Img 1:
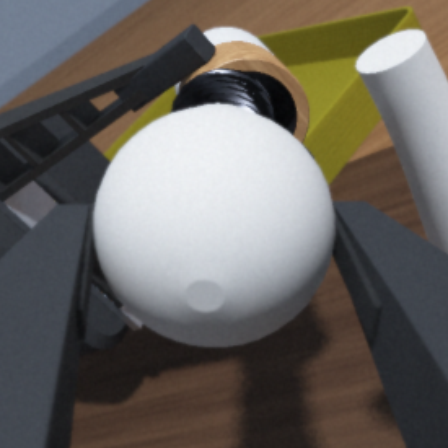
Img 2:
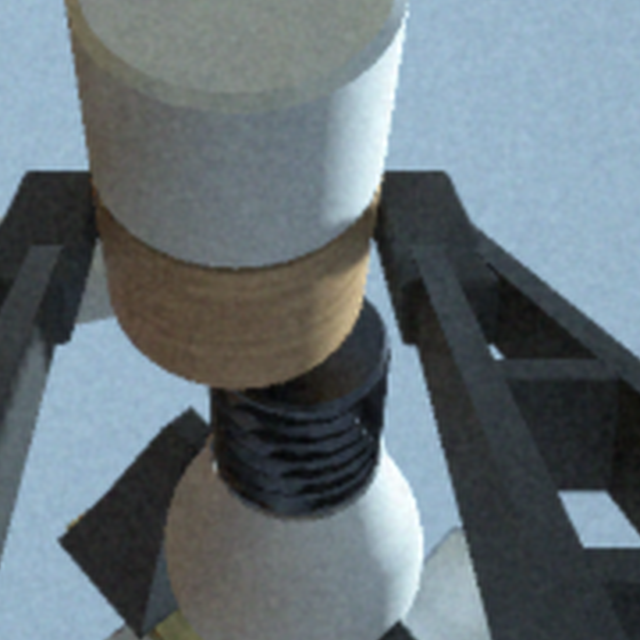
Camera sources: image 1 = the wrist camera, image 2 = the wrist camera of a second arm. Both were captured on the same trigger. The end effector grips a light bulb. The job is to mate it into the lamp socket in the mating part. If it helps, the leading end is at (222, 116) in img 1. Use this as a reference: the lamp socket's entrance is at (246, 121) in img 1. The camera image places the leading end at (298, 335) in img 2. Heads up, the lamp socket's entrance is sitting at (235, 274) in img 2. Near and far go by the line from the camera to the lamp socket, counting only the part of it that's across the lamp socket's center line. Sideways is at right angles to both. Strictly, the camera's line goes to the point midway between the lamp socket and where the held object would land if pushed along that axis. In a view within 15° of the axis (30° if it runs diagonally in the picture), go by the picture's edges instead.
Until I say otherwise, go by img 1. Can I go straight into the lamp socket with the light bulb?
No. Tilt the light bulb's rear end 10° right and 2° to the near side, pivoting on its leading end. Move the light bulb 5 mm right and 8 mm to the far side. Then push it straight in.

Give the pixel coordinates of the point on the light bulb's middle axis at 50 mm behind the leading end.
(212, 215)

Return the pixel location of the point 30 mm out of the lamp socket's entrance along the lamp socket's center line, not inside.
(264, 157)

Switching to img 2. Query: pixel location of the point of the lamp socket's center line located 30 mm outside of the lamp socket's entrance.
(235, 380)

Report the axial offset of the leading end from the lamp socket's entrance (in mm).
12 mm

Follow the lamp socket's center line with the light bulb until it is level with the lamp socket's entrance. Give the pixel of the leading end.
(302, 290)

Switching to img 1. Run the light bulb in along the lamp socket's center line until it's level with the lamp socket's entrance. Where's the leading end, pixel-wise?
(217, 104)
